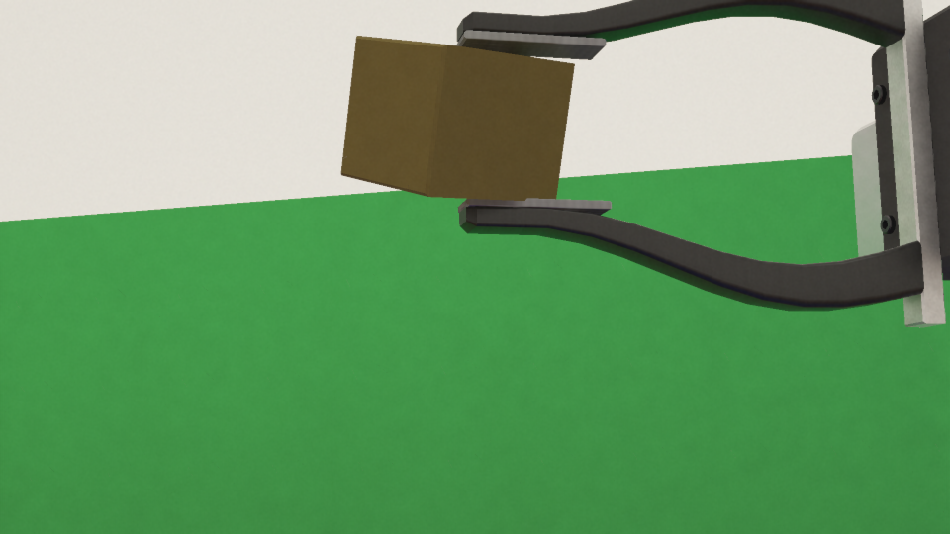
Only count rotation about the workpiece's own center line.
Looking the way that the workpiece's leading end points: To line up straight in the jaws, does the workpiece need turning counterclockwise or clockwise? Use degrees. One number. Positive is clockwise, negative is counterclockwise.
18.4
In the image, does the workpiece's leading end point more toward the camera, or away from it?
Toward
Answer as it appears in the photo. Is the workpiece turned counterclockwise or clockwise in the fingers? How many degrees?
Clockwise, 18.4 degrees
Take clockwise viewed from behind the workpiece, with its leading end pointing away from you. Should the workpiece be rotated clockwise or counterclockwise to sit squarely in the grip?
Clockwise
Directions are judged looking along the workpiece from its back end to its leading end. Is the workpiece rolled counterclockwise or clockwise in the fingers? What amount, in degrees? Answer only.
Counterclockwise, 18.4 degrees
